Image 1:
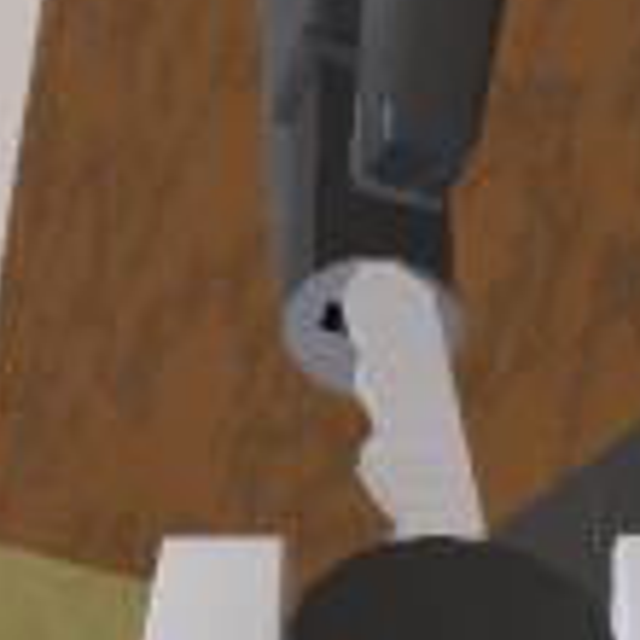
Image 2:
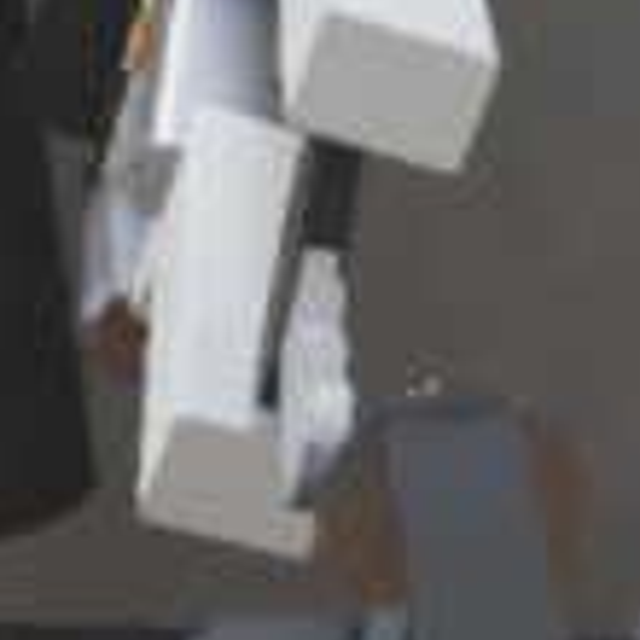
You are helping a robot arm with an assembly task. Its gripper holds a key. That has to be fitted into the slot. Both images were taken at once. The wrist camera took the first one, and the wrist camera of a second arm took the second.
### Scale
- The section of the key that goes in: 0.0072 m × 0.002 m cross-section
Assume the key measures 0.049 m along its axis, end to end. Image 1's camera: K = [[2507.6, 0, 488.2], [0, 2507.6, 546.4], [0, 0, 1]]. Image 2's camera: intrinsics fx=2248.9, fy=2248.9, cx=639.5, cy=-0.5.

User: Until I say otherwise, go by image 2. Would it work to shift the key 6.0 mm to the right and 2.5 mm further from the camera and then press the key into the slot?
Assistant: No. Swing the key's tail end 7° nearer to the camera, pivoting on its tip. Turn it 14° clockwise, as seen from its tail end. Then make that move, and push it straight in.
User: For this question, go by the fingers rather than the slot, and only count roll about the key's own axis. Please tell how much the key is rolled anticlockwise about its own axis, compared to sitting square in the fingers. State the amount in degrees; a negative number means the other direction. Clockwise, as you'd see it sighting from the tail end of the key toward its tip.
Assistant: -7
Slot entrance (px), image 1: (373, 328)
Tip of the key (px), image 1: (375, 272)
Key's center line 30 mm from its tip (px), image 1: (434, 574)
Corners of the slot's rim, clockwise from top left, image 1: (328, 301), (429, 328), (416, 355), (316, 328)
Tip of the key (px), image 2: (320, 465)
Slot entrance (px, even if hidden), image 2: (452, 510)
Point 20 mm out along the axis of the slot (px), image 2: (423, 336)
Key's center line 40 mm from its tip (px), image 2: (309, 243)
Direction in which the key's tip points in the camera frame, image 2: [0.16, 0.16, -0.97]
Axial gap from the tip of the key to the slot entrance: 1.7 mm
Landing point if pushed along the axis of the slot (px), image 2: (321, 482)
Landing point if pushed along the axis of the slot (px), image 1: (375, 258)
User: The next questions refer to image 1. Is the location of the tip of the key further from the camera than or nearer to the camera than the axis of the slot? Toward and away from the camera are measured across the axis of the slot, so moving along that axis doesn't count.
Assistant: Nearer
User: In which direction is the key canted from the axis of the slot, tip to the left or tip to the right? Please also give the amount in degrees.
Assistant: Left, 6°
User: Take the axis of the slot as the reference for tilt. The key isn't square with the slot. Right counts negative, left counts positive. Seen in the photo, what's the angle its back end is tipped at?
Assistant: -6°
